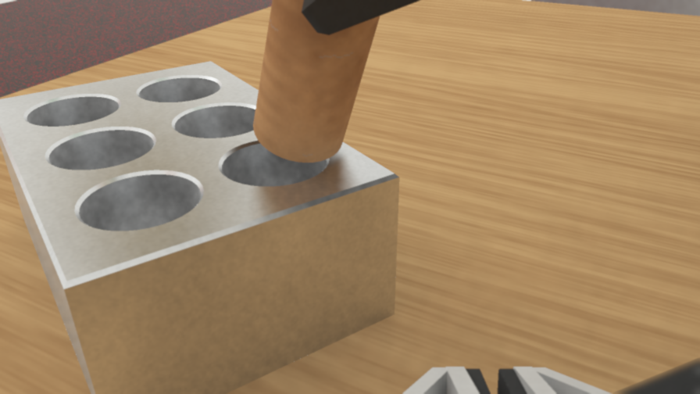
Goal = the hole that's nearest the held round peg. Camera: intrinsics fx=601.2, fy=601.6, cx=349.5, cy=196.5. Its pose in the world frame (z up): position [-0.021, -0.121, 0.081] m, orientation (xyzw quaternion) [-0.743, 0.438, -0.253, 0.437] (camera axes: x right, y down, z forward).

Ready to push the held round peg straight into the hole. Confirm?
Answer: Not yet. Swing the held round peg's tail end 12 deg left and 18 deg to the far side, pivoting on its tip. Shift the held round peg 5 mm left and 4 mm to the near side. Then push it straight in.
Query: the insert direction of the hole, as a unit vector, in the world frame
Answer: [0.00, 0.00, -1.00]
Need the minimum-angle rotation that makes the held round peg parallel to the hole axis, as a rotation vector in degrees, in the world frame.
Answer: [-20, 7, 0]
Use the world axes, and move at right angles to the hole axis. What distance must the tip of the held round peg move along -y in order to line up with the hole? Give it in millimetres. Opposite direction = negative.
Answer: -1
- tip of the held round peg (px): (298, 131)
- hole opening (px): (274, 160)
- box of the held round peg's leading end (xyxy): [253, 102, 342, 162]
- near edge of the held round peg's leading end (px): (298, 162)
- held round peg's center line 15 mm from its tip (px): (313, 65)
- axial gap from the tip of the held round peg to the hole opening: 4 mm
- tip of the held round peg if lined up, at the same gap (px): (272, 141)
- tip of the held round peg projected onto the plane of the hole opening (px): (299, 149)
